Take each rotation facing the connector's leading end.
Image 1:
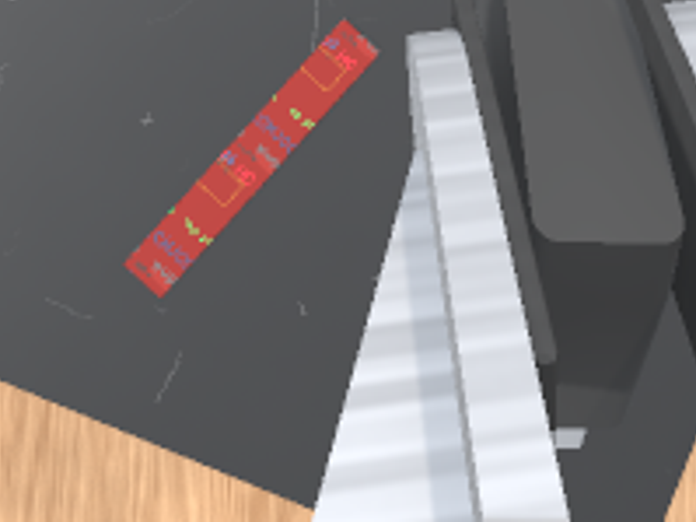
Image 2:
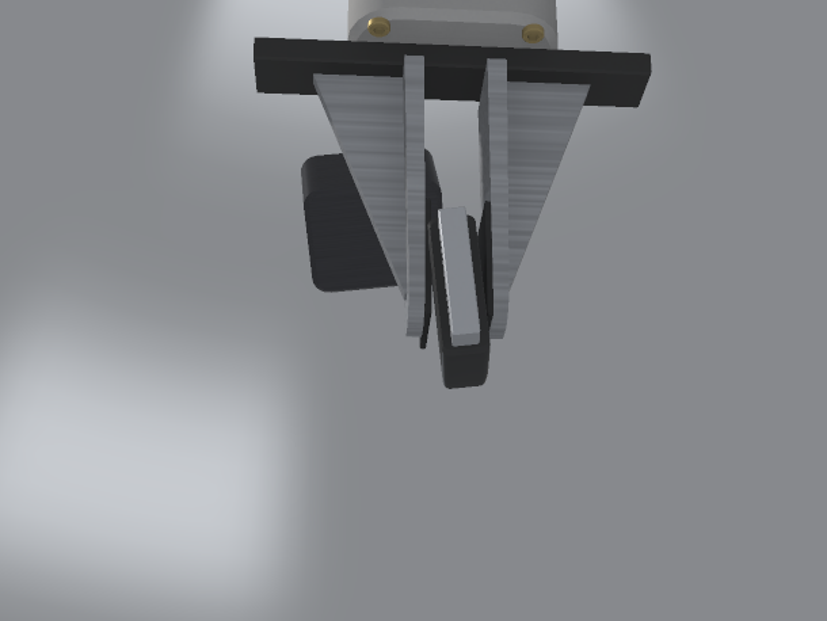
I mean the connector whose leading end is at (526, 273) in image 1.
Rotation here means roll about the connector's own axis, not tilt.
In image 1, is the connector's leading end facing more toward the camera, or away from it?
Away

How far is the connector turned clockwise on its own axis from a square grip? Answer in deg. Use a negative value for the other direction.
-6
